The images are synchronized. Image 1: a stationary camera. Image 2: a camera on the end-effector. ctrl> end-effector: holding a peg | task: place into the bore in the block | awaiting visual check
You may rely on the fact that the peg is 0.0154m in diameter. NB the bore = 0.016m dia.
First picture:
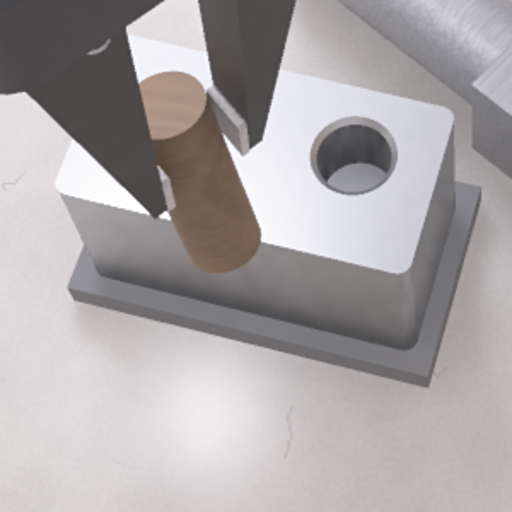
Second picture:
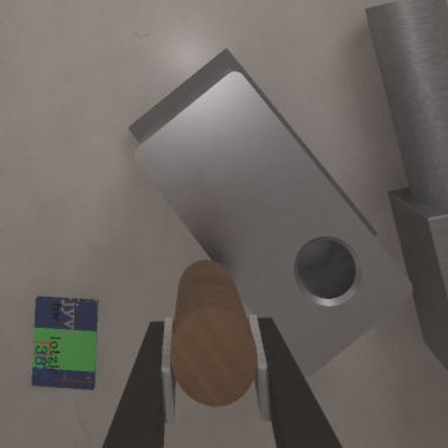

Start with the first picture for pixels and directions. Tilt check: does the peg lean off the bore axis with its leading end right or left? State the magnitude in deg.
right, 5°

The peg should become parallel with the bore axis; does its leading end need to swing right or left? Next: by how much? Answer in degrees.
left, 5°

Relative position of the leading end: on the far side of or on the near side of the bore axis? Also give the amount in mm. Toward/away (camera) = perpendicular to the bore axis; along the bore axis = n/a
near side, 16.0 mm

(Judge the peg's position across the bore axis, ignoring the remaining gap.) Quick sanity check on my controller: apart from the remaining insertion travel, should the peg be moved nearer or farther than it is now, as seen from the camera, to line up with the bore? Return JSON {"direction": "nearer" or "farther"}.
{"direction": "farther"}

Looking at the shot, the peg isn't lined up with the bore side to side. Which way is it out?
Left

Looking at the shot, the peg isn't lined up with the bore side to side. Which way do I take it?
Right

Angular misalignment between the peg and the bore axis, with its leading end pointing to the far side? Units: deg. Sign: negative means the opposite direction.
-11
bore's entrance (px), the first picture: [353, 155]
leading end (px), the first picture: [223, 240]
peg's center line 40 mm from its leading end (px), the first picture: [172, 124]
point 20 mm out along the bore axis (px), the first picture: [348, 111]
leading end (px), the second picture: [207, 291]
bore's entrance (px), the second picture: [327, 270]
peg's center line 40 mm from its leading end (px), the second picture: [212, 343]
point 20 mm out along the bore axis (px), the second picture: [351, 306]
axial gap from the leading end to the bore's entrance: 7.4 mm
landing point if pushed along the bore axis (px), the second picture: [206, 279]
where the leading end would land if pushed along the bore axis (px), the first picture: [228, 254]

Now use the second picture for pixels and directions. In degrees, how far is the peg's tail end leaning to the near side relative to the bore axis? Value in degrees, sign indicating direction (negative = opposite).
11

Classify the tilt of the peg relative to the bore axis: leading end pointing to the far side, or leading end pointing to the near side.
far side
